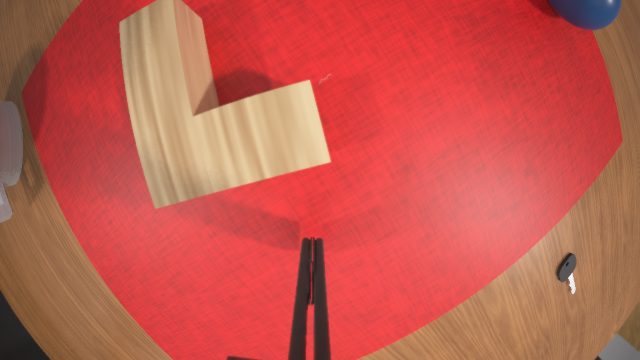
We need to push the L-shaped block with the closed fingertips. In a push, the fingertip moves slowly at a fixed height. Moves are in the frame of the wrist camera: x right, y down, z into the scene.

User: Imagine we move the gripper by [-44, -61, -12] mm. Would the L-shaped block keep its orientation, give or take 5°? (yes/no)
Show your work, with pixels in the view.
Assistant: The push goes from [312, 252] to [206, 110].
In the view, it goes mostly up.
The center of mass is at [203, 110]. Projected to the push's height, it's at [208, 111].
The push's line passes through the center of mass.
Pushing up, through the center of mass, slides it with almost no turn.
Answer: yes
